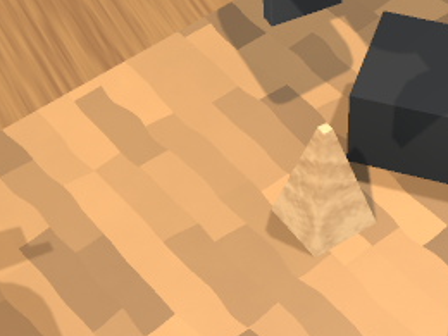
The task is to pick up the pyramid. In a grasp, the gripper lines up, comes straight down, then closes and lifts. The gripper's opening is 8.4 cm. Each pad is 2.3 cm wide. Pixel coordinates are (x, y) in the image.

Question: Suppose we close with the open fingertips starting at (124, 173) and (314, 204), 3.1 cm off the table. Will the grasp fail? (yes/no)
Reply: yes
